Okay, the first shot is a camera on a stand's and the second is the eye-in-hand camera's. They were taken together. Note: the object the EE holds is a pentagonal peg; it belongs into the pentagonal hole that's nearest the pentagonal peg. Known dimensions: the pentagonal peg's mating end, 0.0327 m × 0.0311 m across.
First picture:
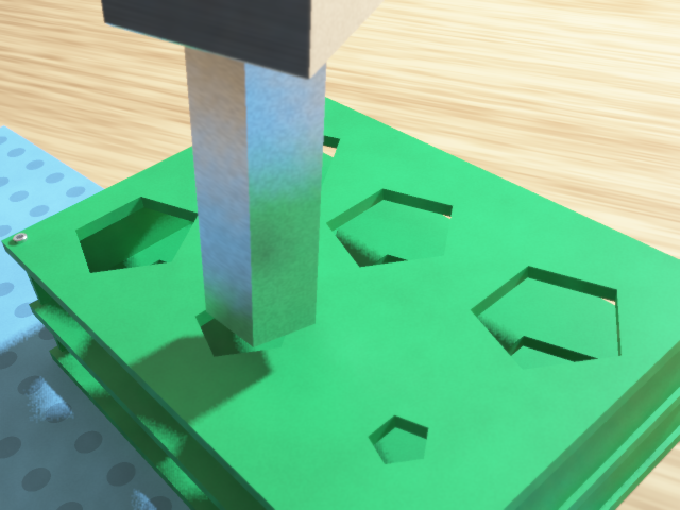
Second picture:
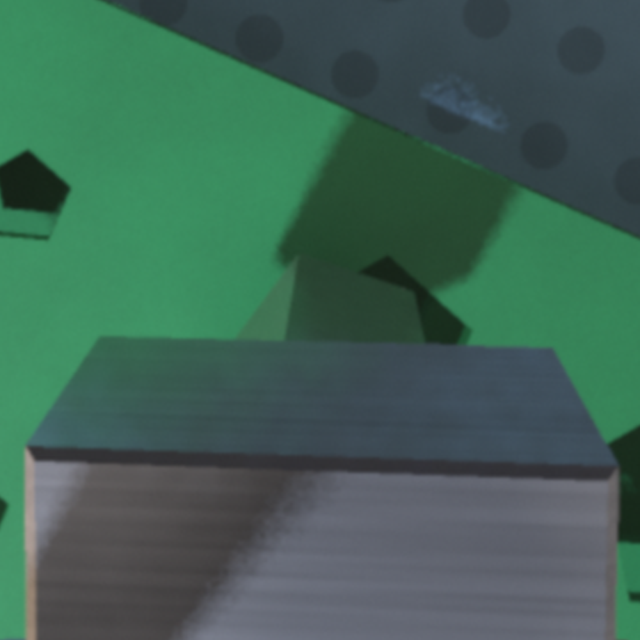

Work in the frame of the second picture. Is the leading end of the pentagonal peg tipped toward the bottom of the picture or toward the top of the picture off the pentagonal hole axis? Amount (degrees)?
0.4 degrees up
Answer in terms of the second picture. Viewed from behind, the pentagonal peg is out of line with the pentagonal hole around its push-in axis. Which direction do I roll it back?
Clockwise
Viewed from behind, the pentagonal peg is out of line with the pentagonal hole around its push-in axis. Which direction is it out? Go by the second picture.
Counterclockwise
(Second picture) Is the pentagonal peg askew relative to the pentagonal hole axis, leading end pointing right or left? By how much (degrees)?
8.5 degrees right
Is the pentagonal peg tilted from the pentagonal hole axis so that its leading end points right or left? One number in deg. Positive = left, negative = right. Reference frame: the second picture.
-8.5
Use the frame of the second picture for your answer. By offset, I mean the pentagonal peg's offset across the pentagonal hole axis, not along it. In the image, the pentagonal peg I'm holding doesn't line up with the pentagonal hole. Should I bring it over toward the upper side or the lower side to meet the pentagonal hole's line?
lower
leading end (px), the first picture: (263, 304)
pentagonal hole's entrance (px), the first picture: (246, 320)
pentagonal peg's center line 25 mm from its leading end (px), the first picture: (262, 242)
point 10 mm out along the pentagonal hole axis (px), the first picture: (241, 297)
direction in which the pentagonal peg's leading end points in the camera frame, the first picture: [-0.05, 0.74, 0.67]
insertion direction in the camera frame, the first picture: [0.09, 0.78, 0.63]
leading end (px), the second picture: (330, 349)
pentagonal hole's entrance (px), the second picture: (376, 351)
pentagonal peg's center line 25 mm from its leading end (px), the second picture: (328, 388)
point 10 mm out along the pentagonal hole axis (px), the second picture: (386, 365)
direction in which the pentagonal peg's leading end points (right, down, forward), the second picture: [0.12, -0.07, 0.99]
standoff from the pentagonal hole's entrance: 12.7 mm
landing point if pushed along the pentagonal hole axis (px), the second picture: (320, 332)
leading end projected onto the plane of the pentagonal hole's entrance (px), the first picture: (269, 335)
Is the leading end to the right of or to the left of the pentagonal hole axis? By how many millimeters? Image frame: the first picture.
6.1 mm right
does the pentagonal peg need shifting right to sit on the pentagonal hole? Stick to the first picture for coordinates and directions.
no
